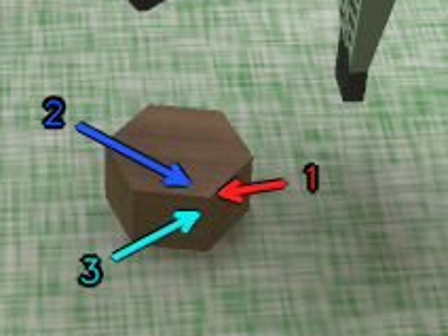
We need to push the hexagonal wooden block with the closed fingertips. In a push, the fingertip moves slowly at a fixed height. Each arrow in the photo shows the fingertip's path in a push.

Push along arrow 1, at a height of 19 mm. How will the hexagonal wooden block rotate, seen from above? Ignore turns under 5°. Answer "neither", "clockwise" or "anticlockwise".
clockwise
